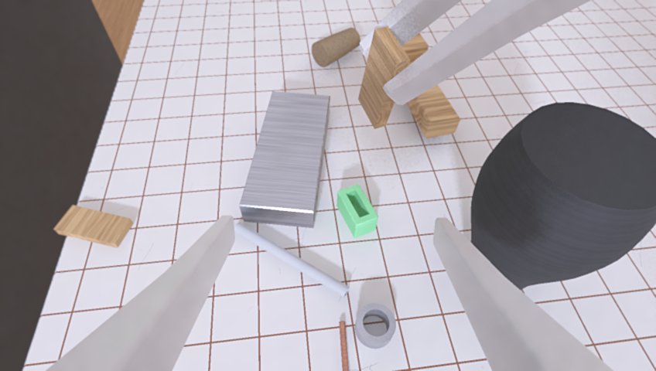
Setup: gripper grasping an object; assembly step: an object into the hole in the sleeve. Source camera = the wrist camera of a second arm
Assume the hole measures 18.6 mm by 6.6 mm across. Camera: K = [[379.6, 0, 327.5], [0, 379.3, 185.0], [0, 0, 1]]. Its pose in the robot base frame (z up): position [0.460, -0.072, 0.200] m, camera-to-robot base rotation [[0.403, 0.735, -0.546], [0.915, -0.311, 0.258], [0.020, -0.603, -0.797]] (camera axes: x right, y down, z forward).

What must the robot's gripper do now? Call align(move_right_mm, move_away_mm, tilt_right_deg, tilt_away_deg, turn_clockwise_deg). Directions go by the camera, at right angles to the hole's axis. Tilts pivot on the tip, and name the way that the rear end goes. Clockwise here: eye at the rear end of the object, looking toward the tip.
align(-0.3, -1.3, -5, 9, -1)
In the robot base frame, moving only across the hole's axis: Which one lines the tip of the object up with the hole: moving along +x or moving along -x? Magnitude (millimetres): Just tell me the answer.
+x, 0.9 mm
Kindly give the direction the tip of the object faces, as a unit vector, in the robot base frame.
[-0.18, 0.01, -0.98]
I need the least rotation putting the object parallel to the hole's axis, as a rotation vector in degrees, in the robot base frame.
[0, -10, 0]
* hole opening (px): (357,203)
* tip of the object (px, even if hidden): (371,112)
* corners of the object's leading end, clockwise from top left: (359,100), (368,97), (384,125), (374,128)
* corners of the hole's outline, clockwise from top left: (345,193), (355,190), (369,213), (359,217)
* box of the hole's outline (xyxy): [345, 190, 369, 217]
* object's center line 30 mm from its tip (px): (386,62)
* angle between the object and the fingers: 50.2°
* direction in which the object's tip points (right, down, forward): [-0.09, 0.46, 0.88]
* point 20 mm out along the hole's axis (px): (360,183)
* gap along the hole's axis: 70.0 mm
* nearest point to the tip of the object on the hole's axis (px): (370,114)
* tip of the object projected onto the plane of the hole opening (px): (358,201)
